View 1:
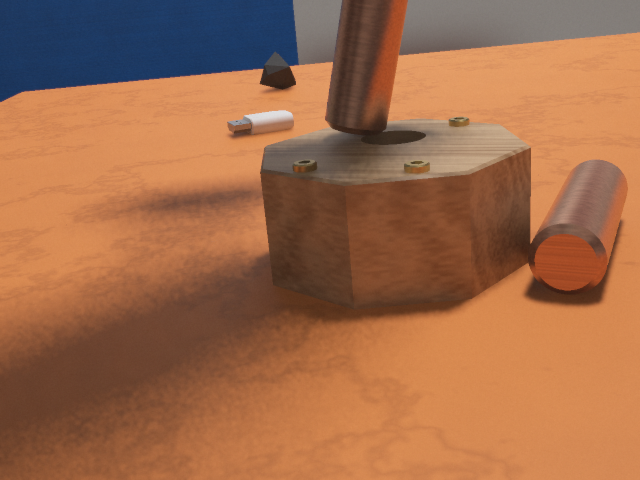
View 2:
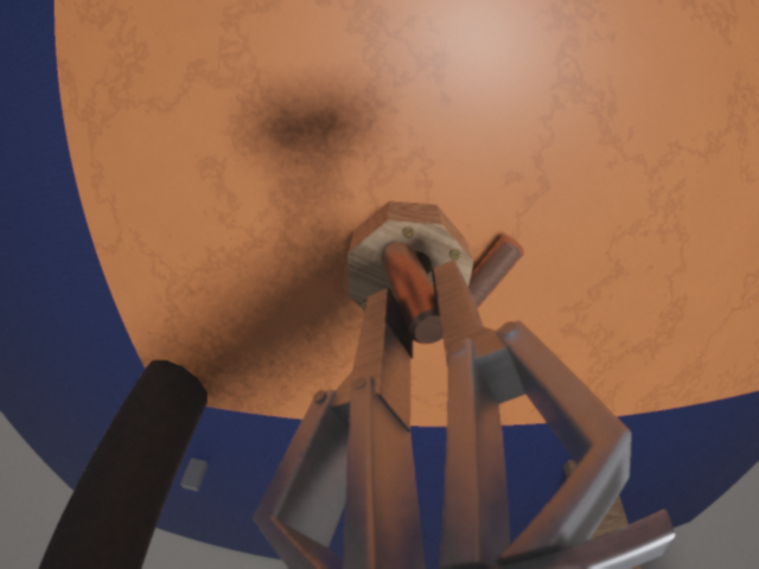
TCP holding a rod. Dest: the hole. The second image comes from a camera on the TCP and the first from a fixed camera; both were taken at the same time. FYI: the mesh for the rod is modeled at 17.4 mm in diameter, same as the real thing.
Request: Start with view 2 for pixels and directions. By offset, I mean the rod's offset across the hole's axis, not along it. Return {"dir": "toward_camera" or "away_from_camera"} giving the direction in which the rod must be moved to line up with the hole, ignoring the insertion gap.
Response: {"dir": "away_from_camera"}
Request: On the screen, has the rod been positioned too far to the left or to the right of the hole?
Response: It has been positioned too far to the left.
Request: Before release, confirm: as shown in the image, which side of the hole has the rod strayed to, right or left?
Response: Left
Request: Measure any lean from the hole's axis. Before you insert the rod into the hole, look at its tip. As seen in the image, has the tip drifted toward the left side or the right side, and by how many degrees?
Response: The left side, 13 degrees
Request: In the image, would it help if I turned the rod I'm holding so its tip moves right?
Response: Yes
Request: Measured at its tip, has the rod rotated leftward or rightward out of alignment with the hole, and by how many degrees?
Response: Leftward, 13°
